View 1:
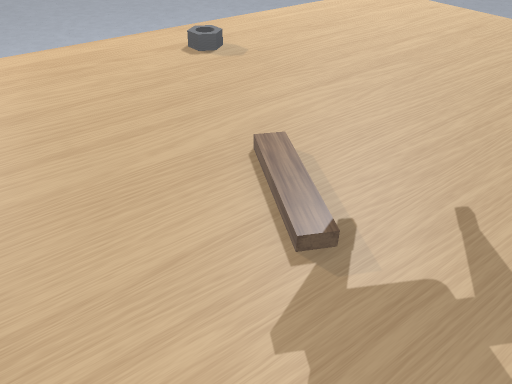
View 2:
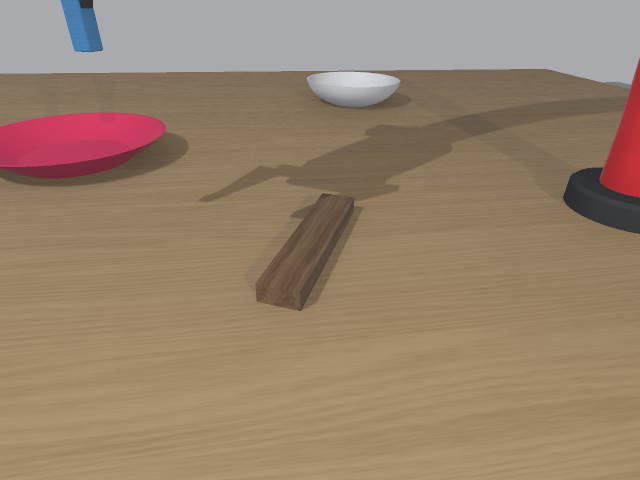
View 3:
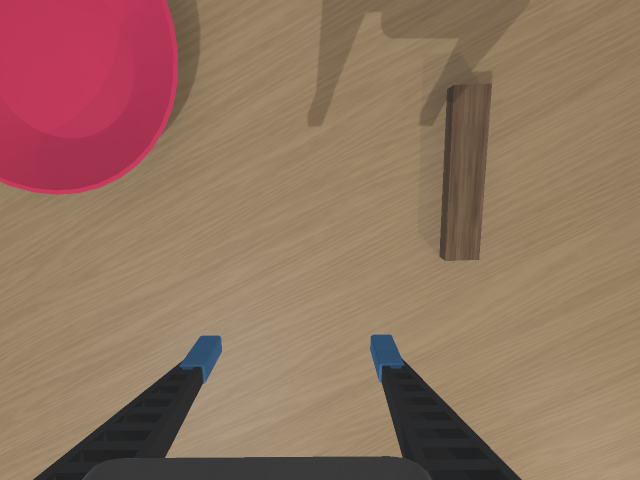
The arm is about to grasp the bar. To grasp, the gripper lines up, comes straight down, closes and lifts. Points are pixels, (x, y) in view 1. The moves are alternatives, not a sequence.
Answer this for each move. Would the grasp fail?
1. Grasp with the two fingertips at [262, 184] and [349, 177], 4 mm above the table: No.
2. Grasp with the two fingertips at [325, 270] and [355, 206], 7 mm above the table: Yes.
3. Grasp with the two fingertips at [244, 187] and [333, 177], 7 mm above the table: No.
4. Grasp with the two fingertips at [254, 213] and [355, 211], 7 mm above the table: No.
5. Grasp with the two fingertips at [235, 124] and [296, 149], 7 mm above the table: Yes.
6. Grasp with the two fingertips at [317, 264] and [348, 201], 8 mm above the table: Yes.
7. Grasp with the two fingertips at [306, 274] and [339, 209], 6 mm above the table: Yes.
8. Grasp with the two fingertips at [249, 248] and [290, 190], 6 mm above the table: Yes.
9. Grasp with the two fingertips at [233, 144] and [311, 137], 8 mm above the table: No.
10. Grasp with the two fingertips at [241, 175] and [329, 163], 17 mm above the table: Yes.
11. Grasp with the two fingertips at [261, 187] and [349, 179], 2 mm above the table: No.
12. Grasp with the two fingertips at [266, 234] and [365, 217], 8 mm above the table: No.
